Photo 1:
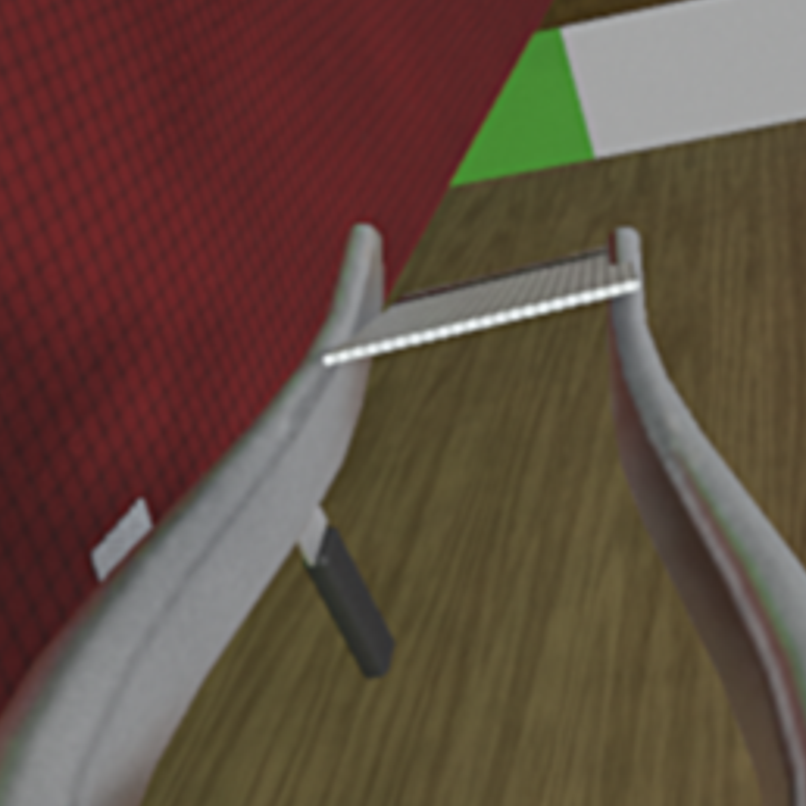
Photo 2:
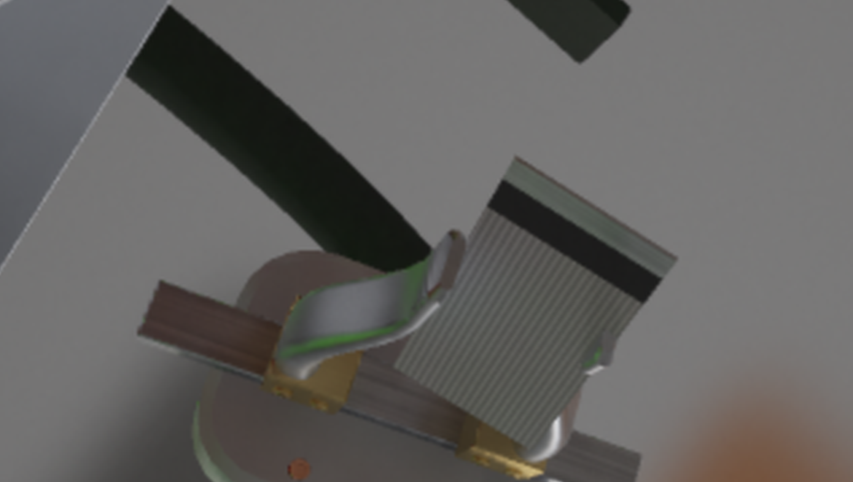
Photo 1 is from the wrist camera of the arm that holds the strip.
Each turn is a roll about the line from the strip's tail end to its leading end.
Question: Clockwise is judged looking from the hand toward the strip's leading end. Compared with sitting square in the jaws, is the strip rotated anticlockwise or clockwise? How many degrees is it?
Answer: 14° anticlockwise

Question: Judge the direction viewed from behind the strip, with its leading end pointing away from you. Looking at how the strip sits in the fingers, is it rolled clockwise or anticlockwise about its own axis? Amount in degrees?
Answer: 14° anticlockwise

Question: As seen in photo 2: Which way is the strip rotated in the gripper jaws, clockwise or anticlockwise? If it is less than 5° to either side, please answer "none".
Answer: clockwise

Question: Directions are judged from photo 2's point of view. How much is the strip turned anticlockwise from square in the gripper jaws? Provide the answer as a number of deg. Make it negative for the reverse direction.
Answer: -14
